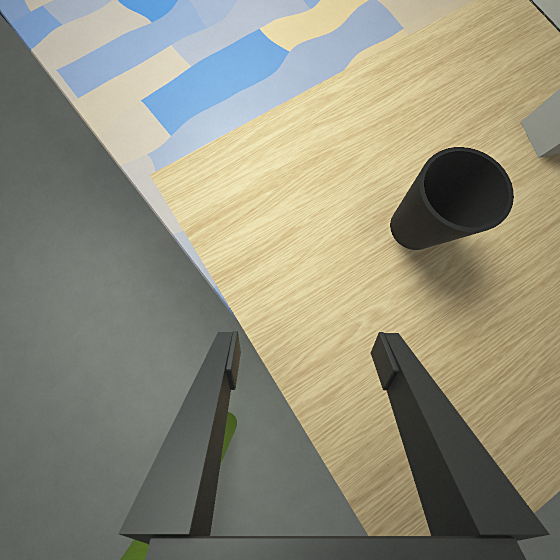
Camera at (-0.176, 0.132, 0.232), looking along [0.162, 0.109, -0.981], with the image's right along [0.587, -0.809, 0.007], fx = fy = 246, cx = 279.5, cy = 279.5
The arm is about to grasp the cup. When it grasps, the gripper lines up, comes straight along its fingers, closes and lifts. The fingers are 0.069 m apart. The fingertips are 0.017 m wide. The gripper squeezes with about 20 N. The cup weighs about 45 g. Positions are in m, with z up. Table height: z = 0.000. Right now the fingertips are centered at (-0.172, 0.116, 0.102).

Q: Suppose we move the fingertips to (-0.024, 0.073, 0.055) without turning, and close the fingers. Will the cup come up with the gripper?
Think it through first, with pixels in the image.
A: Open fingertips: (409, 213) and (497, 214)
Their height above the table: 0.055 m
Way in: clear.
The fingers overlap it by 0.026 m from their tips.
Width at the pads: 0.063 m
Once gripped, the pads press on it about 20° from head-on.
Weight: about 45 g
Center of mass: (434, 212)
The pads can hold that.
Answer: Yes.
